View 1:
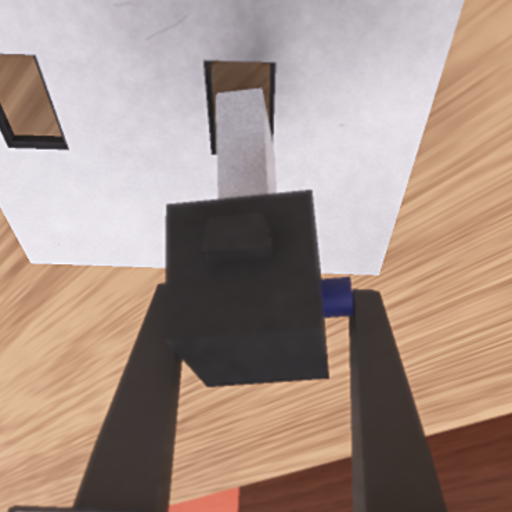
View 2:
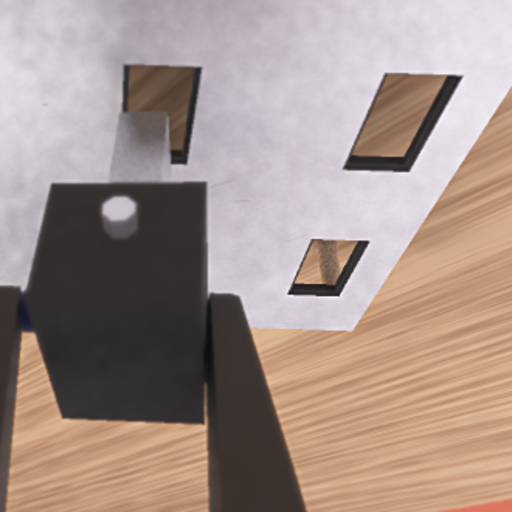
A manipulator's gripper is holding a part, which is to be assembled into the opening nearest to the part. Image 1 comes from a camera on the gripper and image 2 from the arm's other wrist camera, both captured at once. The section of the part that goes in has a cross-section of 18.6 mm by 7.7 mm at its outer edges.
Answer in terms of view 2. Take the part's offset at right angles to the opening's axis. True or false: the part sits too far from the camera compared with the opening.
True
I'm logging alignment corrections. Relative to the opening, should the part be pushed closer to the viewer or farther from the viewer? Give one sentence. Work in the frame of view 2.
It should be pushed closer to the viewer.
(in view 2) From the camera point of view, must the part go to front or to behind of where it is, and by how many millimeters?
To front, 2.9 mm
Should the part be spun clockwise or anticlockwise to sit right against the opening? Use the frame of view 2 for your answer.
clockwise
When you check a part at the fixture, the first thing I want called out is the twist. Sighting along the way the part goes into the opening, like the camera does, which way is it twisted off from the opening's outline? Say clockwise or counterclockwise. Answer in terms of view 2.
counterclockwise
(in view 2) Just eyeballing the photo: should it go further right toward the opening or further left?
It should go further right.
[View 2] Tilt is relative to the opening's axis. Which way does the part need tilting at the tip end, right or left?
Left
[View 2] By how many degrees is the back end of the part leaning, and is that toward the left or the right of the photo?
4°, toward the left.
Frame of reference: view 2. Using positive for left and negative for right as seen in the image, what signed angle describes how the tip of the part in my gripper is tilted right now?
-4°
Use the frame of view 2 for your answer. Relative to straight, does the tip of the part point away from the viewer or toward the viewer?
away
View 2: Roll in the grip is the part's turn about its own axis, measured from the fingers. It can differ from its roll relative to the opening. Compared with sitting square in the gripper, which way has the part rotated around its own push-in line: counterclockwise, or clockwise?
It has rotated counterclockwise, by 7 degrees.
